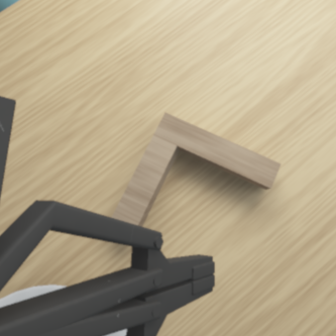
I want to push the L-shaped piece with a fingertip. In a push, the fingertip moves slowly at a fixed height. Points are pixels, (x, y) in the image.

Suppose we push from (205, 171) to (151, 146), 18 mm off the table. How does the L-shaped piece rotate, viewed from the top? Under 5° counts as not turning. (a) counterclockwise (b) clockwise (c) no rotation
c
